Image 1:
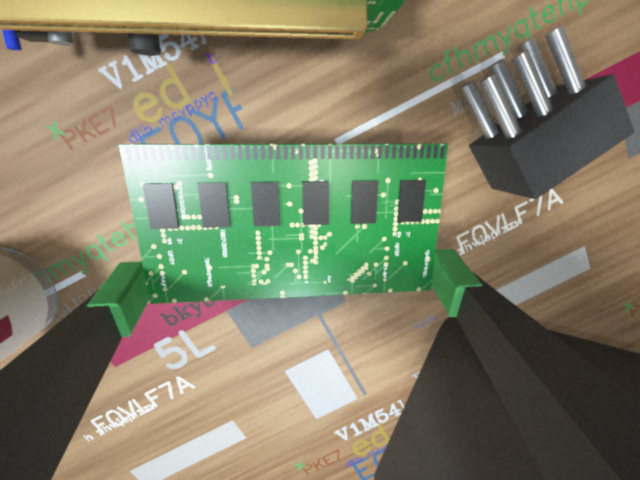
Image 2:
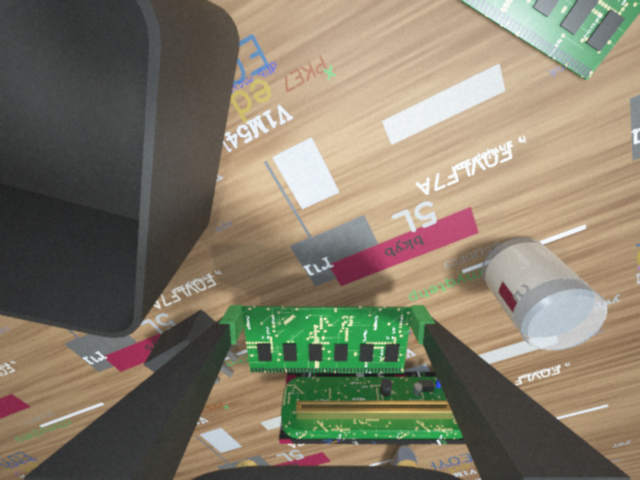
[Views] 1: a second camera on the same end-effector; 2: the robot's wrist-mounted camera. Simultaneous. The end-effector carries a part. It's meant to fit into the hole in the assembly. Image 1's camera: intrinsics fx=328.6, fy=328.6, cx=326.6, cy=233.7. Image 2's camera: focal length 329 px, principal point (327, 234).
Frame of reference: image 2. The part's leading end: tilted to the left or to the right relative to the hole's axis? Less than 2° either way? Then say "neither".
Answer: neither
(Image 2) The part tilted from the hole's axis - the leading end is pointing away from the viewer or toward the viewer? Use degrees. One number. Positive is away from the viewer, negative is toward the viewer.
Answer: -3
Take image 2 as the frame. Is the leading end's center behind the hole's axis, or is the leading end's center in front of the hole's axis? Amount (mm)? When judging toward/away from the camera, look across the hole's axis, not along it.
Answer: behind, 0.9 mm
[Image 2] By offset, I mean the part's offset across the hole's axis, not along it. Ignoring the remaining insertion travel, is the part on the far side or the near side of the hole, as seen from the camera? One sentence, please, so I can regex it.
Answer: It is on the far side.
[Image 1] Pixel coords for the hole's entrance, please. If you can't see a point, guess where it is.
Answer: (162, 29)
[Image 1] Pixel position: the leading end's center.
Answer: (291, 143)
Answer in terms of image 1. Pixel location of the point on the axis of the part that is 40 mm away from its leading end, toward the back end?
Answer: (295, 277)
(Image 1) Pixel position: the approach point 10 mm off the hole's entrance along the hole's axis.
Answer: (168, 77)
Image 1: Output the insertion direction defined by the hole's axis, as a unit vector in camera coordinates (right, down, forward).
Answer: [0.00, -0.96, -0.28]
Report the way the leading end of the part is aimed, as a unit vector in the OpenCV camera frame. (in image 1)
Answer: [0.00, -0.95, -0.33]
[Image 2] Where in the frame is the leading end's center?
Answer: (326, 371)
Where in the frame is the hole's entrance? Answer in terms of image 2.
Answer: (374, 406)
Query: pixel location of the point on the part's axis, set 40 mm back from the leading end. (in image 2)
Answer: (327, 317)
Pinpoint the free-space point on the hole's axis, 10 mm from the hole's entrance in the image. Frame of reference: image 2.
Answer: (375, 395)
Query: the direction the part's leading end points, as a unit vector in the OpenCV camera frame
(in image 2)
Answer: [0.00, 0.90, 0.44]
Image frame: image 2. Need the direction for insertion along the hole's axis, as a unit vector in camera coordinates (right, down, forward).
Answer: [0.00, 0.87, 0.49]
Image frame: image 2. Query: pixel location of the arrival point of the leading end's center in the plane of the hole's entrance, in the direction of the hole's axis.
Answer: (326, 399)
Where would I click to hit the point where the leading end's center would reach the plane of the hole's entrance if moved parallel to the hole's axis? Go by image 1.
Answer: (288, 38)
